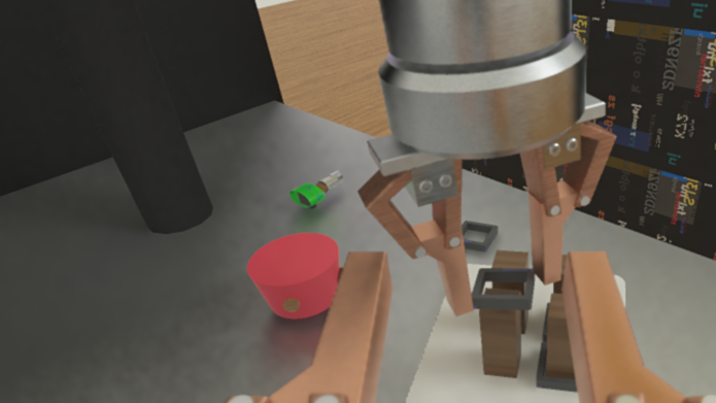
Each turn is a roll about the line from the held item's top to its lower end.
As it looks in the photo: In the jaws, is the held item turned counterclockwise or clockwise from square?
Clockwise

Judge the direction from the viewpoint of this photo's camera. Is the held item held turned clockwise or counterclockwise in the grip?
Clockwise

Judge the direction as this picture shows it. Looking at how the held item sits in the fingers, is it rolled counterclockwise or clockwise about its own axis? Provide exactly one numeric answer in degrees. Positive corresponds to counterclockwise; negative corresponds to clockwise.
-30

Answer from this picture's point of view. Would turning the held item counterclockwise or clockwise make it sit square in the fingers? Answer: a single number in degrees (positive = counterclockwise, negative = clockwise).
30

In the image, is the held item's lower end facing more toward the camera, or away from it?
Away
